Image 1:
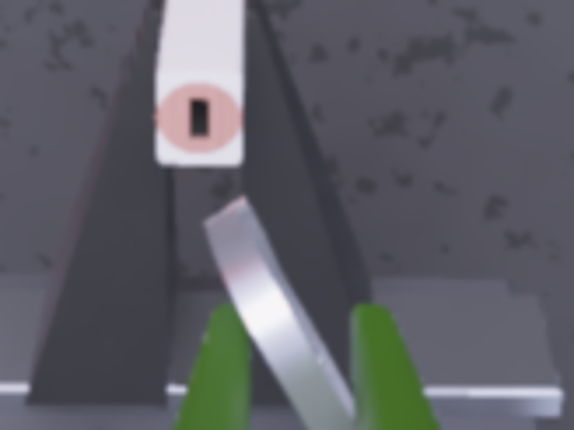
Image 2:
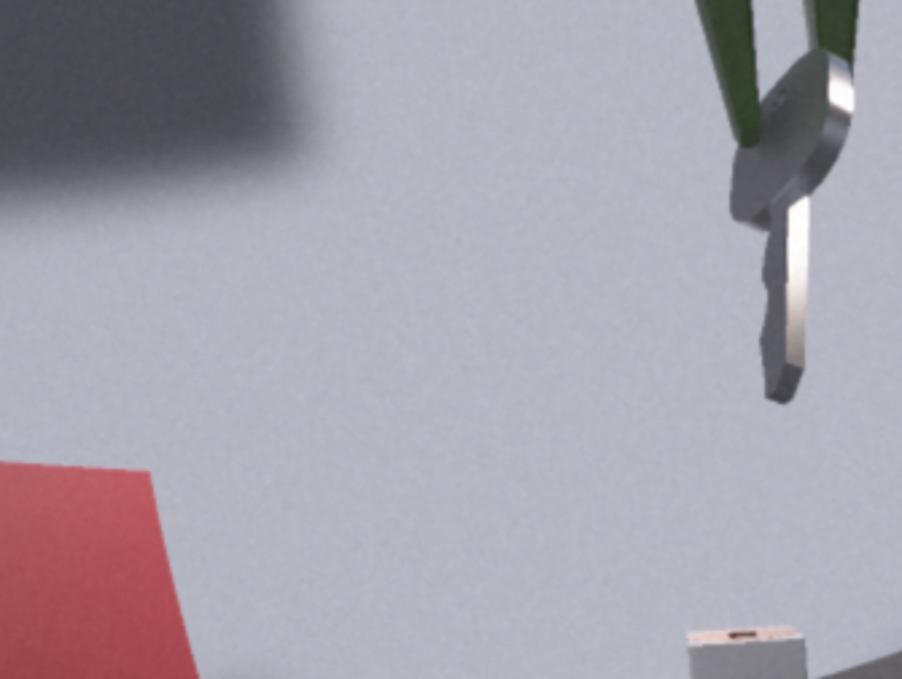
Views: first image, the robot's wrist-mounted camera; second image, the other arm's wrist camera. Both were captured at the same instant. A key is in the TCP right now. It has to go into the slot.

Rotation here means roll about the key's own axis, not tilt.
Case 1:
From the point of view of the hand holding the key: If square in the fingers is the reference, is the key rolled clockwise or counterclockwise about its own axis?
Counterclockwise

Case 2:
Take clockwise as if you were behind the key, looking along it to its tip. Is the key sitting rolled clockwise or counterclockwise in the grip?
Counterclockwise

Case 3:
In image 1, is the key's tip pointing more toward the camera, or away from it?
Away

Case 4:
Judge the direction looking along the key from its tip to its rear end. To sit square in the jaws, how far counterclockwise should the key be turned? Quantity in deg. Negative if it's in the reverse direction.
30.2

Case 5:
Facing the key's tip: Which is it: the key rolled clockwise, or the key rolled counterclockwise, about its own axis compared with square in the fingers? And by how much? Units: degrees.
30.2° clockwise
